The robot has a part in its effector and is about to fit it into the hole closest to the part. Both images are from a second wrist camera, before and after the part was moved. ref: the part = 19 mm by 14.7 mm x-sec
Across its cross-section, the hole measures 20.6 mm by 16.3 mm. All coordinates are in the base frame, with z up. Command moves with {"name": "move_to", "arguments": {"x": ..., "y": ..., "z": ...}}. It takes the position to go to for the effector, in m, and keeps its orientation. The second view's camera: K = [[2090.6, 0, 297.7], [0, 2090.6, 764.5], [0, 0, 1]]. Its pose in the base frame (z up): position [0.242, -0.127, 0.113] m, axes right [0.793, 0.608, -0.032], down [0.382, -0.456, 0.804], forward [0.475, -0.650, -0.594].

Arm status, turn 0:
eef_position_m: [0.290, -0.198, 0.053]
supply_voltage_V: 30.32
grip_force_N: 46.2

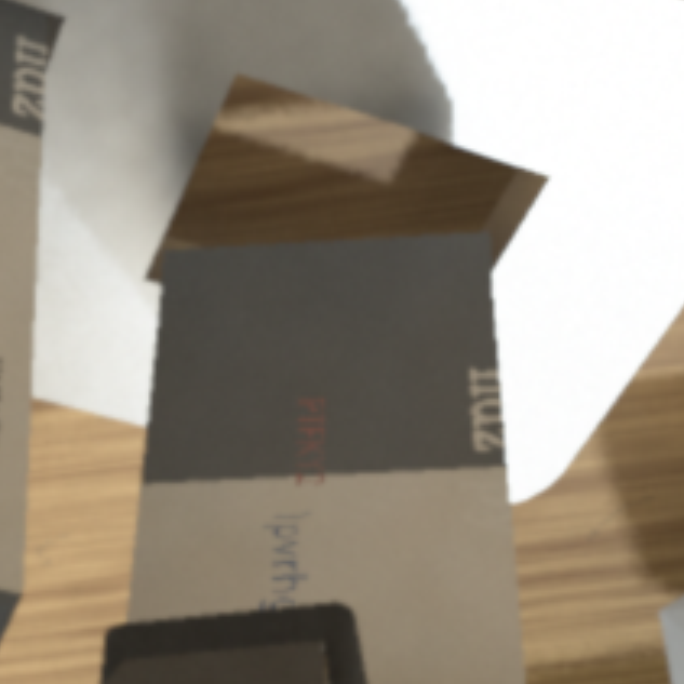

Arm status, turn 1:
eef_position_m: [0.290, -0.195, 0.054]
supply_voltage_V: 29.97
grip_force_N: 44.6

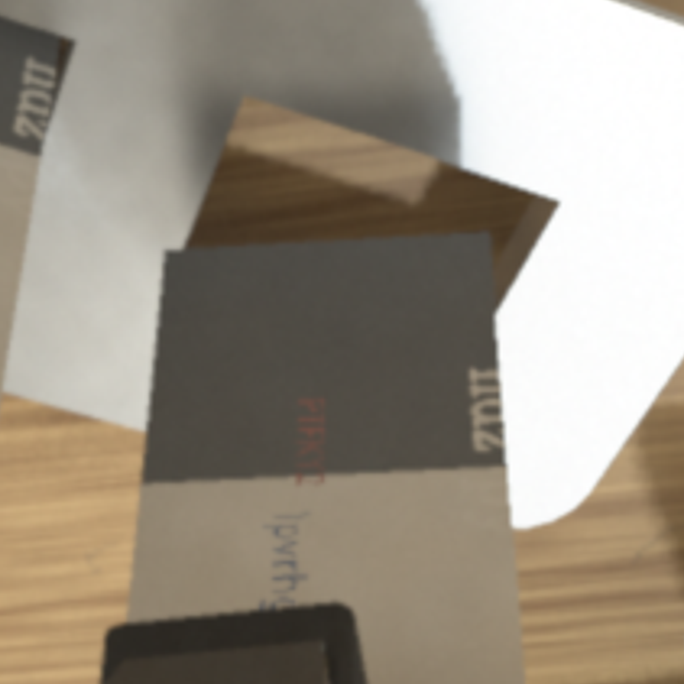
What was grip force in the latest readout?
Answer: 44.6 N
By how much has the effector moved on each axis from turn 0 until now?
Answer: [0.000, 0.003, 0.001]
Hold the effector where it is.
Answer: {"name": "move_to", "arguments": {"x": 0.290, "y": -0.195, "z": 0.054}}
